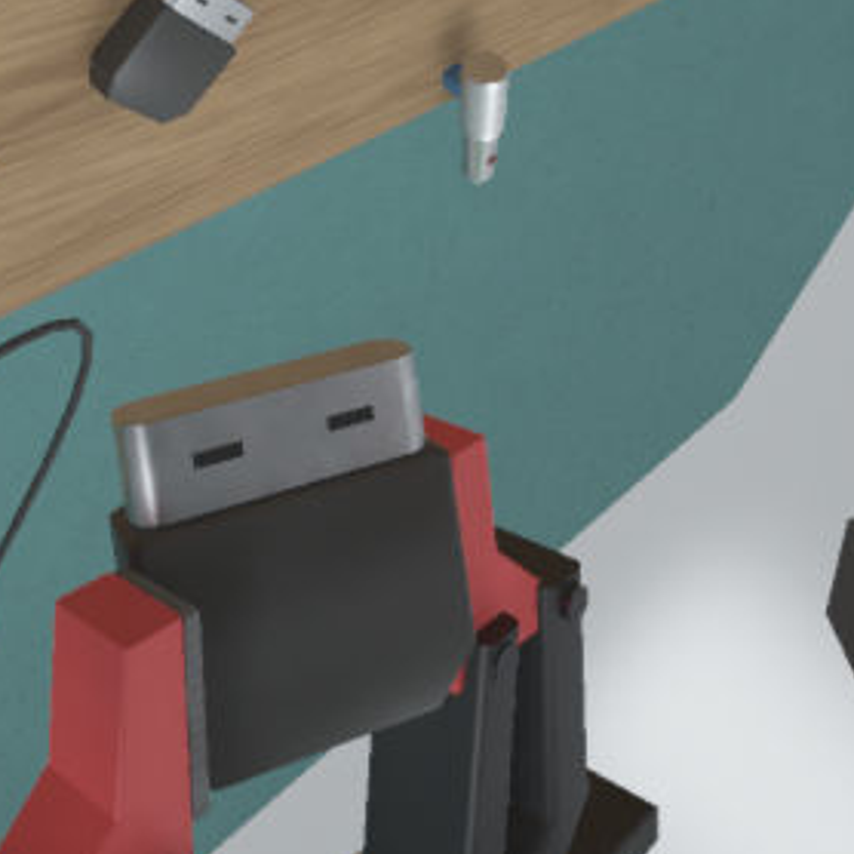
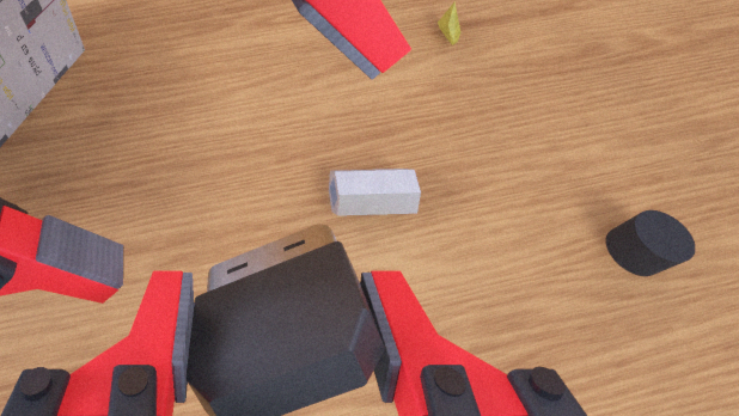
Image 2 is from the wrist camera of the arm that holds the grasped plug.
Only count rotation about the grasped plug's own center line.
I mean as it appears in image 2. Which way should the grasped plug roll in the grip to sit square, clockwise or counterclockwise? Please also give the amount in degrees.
25° clockwise

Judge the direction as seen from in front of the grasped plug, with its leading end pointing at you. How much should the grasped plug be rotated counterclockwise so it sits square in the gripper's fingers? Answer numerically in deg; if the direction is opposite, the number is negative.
25
